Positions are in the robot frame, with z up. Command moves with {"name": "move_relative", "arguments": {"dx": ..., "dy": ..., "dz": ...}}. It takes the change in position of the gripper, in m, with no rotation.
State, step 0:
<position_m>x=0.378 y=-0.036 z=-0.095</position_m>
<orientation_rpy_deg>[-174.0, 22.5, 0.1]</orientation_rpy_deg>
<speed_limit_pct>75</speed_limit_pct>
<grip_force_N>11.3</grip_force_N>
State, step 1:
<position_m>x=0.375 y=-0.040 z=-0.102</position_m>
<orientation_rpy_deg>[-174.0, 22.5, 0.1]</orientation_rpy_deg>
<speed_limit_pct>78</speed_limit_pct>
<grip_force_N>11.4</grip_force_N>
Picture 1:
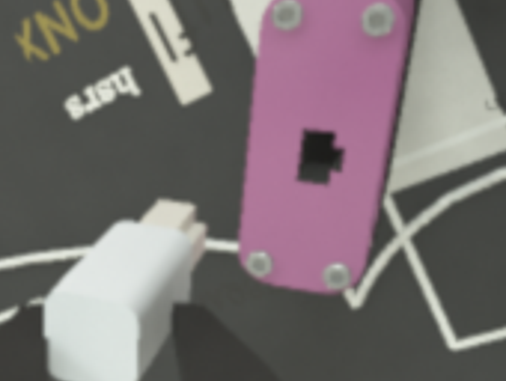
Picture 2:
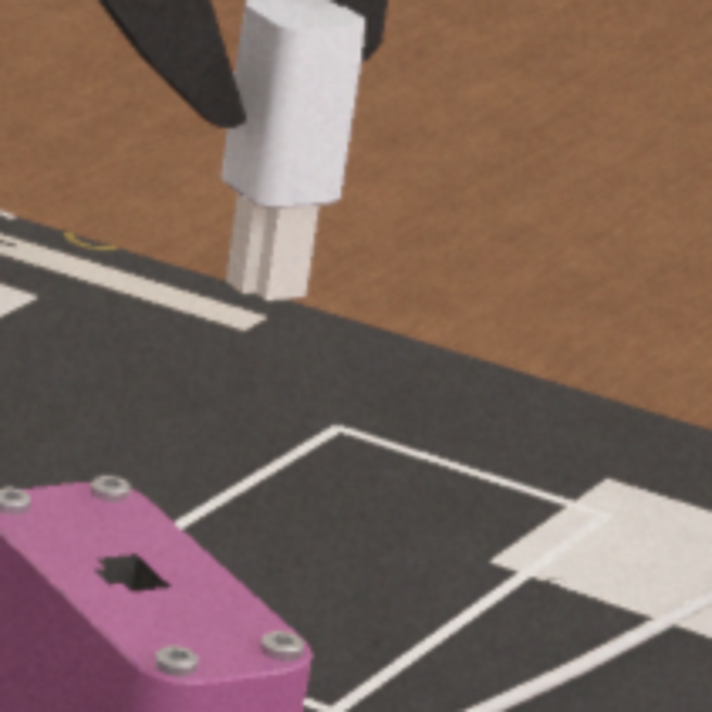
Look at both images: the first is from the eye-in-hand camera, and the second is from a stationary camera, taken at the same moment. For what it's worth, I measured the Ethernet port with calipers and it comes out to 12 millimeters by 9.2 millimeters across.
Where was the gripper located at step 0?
x=0.378 y=-0.036 z=-0.095

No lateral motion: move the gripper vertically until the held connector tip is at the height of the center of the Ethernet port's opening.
{"name": "move_relative", "arguments": {"dx": 0.000, "dy": 0.000, "dz": -0.044}}

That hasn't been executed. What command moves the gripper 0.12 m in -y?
{"name": "move_relative", "arguments": {"dx": 0.000, "dy": -0.120, "dz": 0.000}}
